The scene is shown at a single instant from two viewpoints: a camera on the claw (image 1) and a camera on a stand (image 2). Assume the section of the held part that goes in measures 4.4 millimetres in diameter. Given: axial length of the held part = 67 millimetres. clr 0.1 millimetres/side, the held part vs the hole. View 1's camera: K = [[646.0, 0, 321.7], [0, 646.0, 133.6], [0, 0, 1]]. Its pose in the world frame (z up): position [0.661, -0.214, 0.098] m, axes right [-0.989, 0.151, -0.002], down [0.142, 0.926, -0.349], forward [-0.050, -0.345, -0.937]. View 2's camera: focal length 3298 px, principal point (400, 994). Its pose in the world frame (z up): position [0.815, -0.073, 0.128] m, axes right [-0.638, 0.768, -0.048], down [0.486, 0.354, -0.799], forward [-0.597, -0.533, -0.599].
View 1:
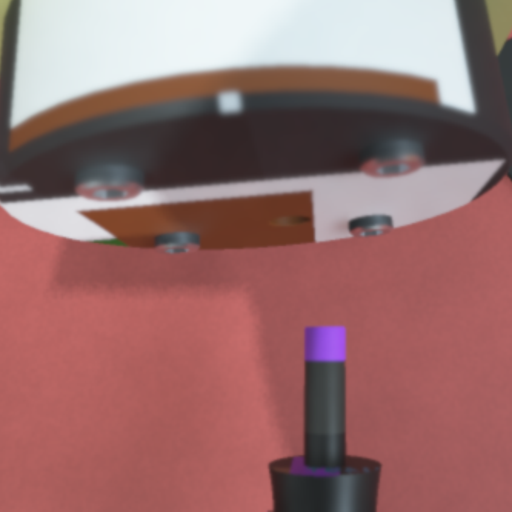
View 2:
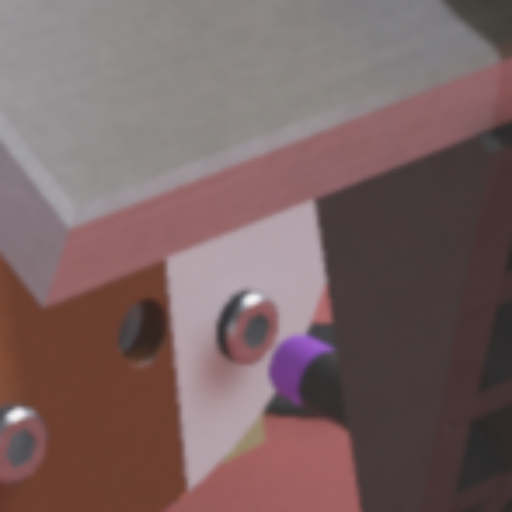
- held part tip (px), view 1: (324, 327)
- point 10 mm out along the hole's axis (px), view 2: (241, 371)
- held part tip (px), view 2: (291, 363)
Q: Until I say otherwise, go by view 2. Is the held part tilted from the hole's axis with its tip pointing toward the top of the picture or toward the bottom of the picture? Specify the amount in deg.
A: up, 5°
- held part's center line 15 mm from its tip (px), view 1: (325, 480)
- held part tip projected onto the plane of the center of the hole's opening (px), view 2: (173, 317)
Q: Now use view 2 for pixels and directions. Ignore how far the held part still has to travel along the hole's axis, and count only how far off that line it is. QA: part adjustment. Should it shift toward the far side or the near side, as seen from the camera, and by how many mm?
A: Near side, 2.3 mm
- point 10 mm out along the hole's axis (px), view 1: (296, 310)
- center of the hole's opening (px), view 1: (290, 221)
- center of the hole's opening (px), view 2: (143, 332)
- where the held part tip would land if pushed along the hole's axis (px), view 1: (315, 219)
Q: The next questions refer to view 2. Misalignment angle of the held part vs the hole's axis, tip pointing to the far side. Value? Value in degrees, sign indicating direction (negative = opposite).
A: 2
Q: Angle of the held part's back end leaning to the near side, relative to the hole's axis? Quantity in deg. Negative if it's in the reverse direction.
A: 2
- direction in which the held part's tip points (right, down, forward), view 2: [-0.66, -0.46, 0.59]
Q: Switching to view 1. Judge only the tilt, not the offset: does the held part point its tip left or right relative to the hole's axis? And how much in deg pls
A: right, 5°
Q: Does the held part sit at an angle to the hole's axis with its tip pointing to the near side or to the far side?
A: near side
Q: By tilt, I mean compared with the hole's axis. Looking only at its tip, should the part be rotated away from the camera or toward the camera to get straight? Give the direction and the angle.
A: Away from the camera, 3°
